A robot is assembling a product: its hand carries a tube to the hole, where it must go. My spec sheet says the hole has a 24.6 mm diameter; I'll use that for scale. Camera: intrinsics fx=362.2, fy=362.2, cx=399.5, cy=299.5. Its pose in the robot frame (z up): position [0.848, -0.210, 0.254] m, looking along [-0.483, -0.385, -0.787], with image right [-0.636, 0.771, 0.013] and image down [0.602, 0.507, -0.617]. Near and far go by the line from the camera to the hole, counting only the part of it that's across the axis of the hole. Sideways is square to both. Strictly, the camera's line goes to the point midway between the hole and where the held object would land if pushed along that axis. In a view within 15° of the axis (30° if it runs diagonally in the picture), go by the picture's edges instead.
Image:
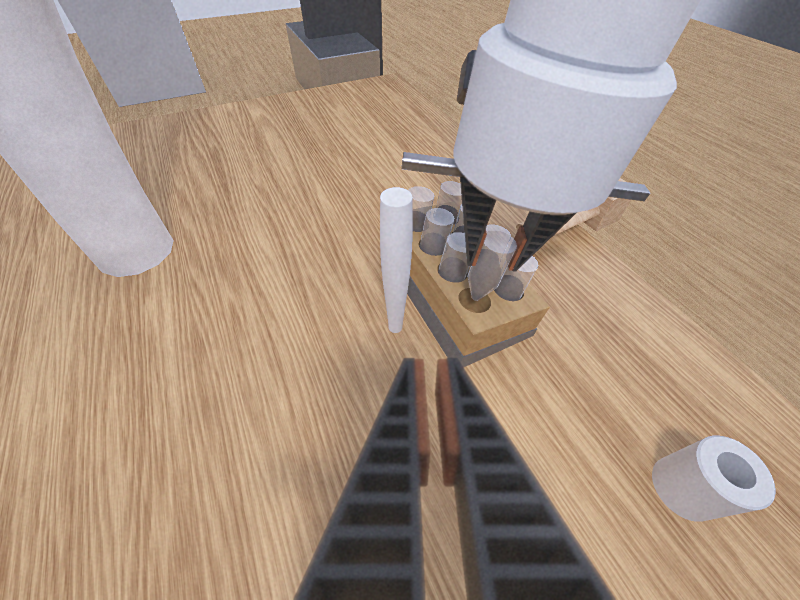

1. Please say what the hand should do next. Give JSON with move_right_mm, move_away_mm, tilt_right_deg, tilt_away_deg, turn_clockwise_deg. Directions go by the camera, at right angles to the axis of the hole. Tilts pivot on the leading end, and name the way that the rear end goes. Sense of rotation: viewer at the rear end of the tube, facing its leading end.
{"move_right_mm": 0.2, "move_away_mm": -0.4, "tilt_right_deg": 0, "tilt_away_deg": 0, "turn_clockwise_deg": 0}

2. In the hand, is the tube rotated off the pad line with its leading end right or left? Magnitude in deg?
1° left

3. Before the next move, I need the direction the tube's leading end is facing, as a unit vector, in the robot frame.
[0.11, -0.05, -0.99]

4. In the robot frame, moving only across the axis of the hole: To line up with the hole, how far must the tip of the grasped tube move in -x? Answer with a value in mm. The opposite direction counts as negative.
-0.3

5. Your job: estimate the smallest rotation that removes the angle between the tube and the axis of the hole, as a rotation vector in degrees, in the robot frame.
[0, 0, 0]

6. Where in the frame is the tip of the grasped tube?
(475,298)

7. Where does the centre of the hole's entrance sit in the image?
(474,299)

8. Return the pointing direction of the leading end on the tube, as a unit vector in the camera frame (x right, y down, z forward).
[-0.12, 0.65, 0.75]

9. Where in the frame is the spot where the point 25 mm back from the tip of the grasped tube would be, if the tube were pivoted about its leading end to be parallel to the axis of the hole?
(485,274)
